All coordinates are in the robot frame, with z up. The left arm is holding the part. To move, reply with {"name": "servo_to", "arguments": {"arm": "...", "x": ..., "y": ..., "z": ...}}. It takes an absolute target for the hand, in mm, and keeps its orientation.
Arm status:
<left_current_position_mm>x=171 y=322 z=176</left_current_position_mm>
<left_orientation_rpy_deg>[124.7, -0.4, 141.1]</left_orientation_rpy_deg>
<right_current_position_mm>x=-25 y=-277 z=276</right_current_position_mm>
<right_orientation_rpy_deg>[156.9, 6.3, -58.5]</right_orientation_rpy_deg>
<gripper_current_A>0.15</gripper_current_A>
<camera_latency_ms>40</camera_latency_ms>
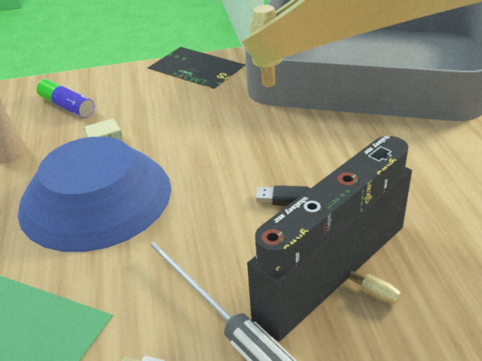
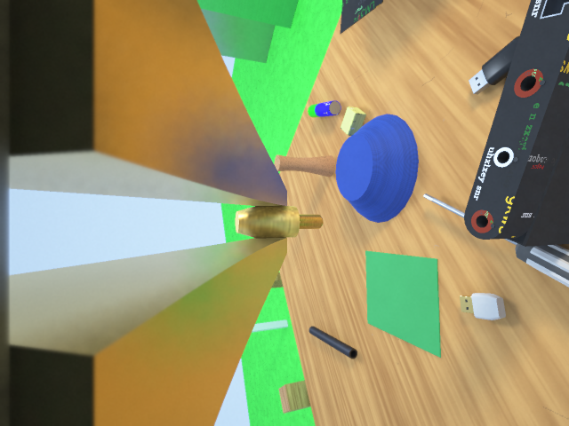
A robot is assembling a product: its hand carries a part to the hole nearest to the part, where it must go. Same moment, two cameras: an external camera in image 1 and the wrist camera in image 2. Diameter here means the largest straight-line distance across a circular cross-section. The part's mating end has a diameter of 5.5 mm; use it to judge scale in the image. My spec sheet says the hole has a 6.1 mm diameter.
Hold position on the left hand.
{"name": "servo_to", "arguments": {"arm": "left", "x": 171, "y": 322, "z": 176}}
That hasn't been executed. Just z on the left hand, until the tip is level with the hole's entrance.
{"name": "servo_to", "arguments": {"arm": "left", "x": 171, "y": 322, "z": 88}}
